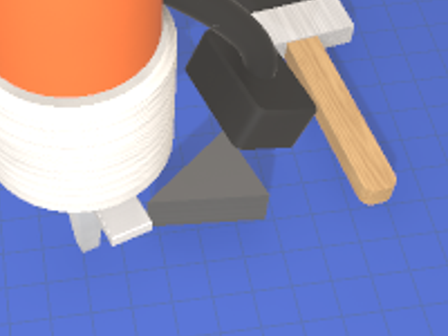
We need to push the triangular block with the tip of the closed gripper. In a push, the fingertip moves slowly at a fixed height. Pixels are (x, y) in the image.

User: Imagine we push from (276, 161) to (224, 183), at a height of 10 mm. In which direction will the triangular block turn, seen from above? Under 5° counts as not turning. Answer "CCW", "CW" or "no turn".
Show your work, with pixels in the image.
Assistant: In the image, it goes mostly left.
The center of mass is at (212, 187).
The push's line passes through the center of mass.
Pushing left, through the center of mass, slides it with almost no turn.
Answer: no turn
